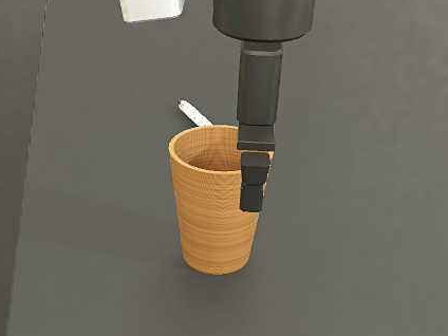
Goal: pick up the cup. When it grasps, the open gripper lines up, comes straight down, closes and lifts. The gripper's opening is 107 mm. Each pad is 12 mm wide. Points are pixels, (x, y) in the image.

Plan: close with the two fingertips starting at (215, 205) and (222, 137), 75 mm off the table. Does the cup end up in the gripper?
Yes.
